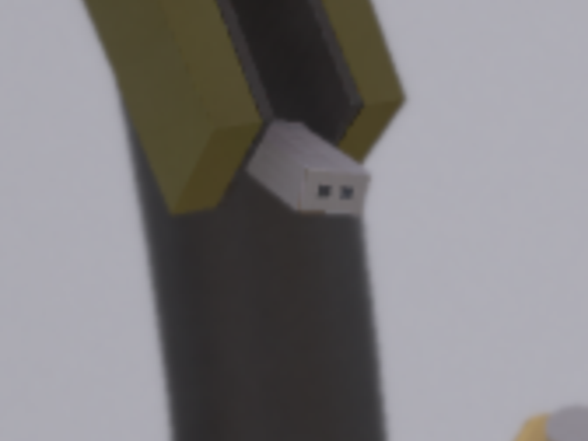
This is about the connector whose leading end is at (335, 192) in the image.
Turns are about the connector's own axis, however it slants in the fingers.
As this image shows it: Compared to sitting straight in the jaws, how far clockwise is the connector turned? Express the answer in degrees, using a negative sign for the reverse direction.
14
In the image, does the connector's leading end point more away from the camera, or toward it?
toward
